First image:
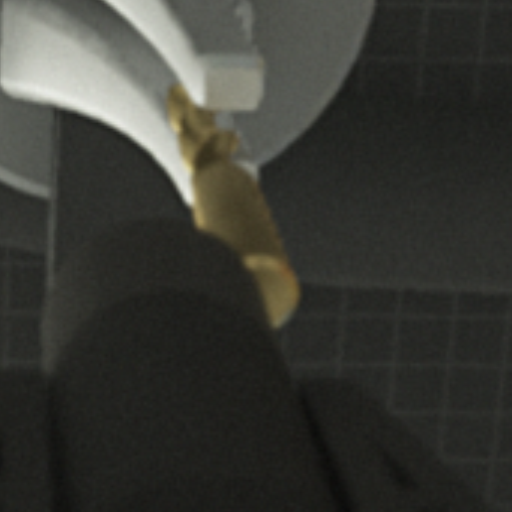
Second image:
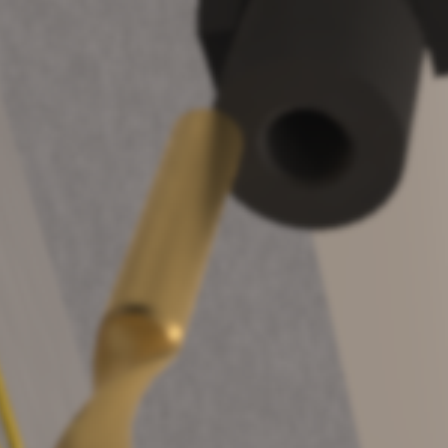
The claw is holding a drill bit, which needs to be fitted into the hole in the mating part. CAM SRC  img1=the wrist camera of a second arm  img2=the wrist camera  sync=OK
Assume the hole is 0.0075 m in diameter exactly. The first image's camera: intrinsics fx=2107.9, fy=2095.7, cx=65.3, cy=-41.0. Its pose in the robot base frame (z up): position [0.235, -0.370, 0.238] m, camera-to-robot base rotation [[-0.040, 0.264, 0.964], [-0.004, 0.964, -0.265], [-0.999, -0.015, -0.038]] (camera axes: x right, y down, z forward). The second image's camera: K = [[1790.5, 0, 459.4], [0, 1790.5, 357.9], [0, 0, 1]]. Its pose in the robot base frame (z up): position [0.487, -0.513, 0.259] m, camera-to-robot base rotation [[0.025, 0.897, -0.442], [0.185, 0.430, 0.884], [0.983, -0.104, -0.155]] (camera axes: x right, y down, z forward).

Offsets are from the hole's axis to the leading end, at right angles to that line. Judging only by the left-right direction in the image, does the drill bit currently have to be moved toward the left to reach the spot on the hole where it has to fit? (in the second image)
No

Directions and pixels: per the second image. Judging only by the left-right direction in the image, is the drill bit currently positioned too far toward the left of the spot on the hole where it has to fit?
Yes

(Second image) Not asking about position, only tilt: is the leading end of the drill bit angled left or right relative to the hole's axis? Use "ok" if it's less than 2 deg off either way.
ok
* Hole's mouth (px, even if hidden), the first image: (154, 325)
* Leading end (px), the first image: (259, 296)
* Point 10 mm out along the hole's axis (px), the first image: (147, 283)
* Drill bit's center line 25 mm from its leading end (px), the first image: (228, 204)
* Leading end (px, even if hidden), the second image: (208, 135)
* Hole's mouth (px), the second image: (306, 147)
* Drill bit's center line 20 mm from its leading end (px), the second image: (162, 271)
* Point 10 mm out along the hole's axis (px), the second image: (289, 212)
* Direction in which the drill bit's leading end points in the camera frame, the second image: [0.07, -0.63, 0.78]
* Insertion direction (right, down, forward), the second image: [0.07, -0.63, 0.78]
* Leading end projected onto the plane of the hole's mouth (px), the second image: (208, 134)
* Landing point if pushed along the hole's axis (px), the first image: (259, 297)

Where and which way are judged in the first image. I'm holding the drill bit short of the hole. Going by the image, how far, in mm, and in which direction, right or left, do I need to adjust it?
8.5 mm, left
